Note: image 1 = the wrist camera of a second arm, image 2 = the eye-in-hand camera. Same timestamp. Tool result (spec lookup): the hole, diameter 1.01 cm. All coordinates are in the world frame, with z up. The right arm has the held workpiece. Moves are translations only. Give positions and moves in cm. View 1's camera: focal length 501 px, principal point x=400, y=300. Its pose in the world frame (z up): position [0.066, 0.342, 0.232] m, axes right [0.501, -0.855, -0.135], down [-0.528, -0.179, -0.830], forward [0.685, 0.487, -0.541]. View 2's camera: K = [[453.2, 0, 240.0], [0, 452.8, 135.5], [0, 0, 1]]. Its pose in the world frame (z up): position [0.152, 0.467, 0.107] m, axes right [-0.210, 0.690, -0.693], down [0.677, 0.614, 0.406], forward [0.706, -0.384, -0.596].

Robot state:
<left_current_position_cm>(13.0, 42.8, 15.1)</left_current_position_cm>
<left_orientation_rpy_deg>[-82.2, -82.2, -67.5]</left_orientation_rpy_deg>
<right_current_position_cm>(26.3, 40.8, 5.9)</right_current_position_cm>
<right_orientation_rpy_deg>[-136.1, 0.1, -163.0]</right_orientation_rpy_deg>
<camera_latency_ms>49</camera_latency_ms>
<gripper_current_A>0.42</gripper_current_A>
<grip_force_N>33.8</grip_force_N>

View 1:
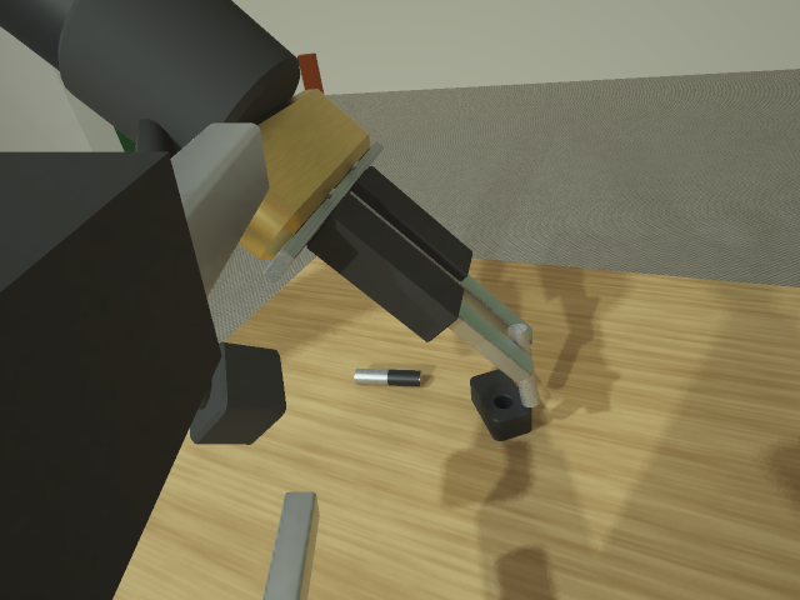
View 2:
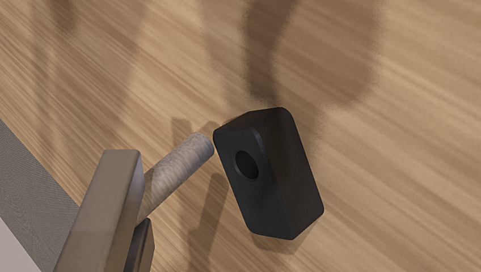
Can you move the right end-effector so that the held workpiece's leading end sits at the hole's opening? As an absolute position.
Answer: (26.2, 42.3, 5.5)
